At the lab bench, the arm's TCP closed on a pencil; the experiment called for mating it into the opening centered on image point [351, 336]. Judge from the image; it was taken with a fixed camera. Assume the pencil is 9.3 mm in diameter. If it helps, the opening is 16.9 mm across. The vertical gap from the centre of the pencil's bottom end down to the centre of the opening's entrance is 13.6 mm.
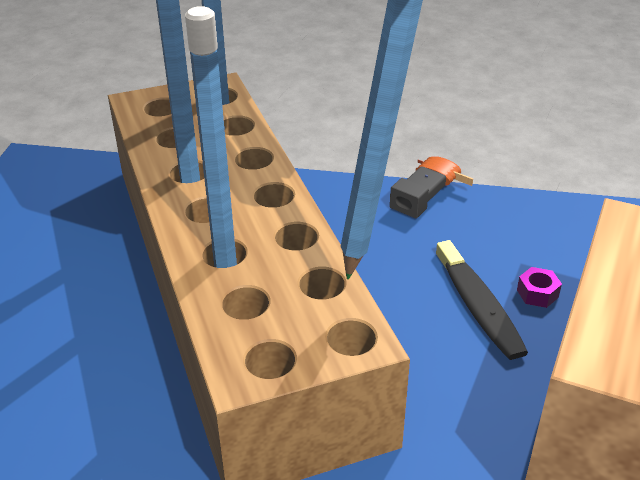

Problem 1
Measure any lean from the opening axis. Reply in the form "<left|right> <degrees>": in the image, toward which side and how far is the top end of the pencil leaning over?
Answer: right 7.8
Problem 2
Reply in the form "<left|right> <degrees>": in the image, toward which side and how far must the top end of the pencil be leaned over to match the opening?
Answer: left 7.8
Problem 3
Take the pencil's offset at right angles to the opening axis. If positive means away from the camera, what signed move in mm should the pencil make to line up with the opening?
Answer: -14.6 mm
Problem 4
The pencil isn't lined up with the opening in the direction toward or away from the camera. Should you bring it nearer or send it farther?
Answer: Nearer
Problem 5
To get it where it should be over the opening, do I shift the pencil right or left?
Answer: right
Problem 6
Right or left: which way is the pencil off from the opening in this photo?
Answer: It's off to the left.
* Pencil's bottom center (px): (347, 278)
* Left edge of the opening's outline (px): (327, 335)
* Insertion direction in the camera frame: [0.01, 0.77, 0.63]
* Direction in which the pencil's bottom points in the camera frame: [-0.13, 0.76, 0.64]
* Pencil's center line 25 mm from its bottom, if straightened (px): (348, 222)
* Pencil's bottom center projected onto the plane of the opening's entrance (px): (347, 306)
